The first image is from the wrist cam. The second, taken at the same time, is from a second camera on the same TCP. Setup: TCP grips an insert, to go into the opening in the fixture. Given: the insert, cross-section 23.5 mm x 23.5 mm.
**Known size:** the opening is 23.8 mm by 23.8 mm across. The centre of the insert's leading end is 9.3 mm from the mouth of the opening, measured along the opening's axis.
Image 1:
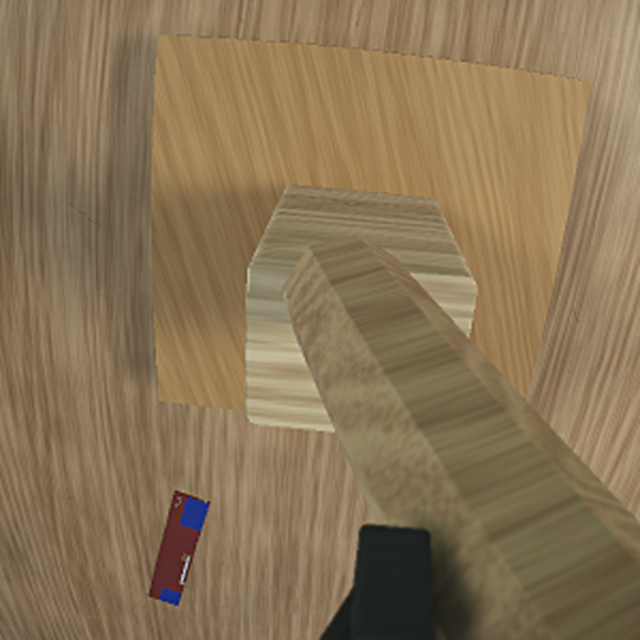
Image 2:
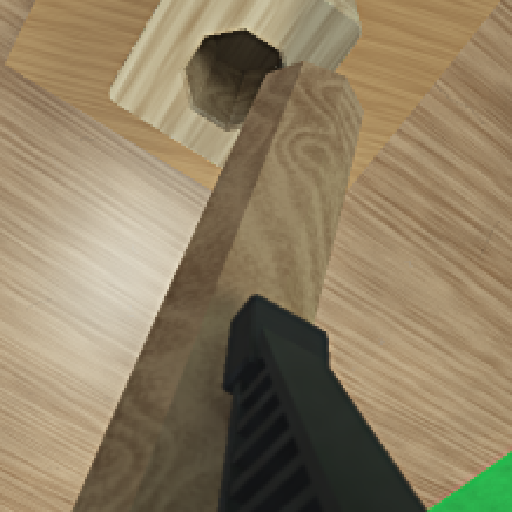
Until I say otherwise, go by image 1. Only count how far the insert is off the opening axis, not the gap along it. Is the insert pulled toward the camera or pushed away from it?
pulled
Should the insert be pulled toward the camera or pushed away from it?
pushed
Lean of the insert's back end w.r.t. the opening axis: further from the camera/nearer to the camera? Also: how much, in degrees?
2° further
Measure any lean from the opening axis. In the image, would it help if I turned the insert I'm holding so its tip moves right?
Yes
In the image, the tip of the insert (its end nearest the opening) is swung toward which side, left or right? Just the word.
left
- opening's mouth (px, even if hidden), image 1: (369, 345)
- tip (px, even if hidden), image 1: (342, 291)
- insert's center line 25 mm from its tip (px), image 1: (381, 353)
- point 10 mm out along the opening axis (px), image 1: (371, 367)
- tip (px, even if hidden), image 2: (309, 107)
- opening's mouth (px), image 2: (235, 80)
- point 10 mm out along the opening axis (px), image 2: (230, 94)
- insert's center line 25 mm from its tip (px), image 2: (285, 175)
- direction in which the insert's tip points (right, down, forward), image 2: [0.24, -0.65, 0.72]
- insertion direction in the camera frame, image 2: [0.07, -0.47, 0.88]
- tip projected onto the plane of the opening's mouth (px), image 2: (310, 93)
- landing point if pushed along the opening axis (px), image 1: (343, 274)
